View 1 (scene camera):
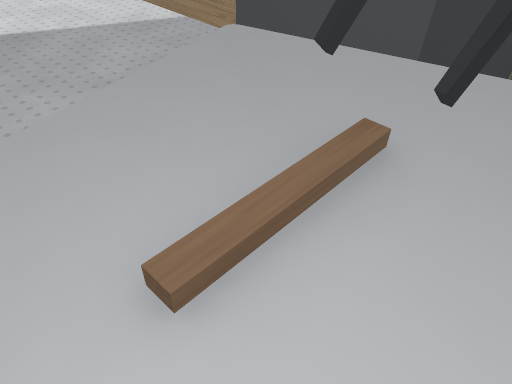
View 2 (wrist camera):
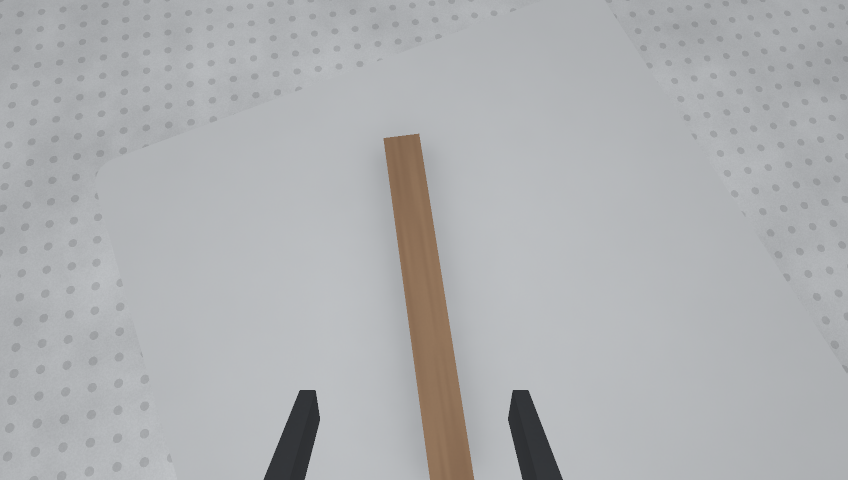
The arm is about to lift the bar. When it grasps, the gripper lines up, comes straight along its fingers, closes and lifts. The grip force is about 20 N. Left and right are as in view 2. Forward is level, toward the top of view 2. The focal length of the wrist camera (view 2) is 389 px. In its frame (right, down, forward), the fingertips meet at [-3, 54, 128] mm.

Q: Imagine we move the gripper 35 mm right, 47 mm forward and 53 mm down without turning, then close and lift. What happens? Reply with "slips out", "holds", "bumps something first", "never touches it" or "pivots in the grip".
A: bumps something first
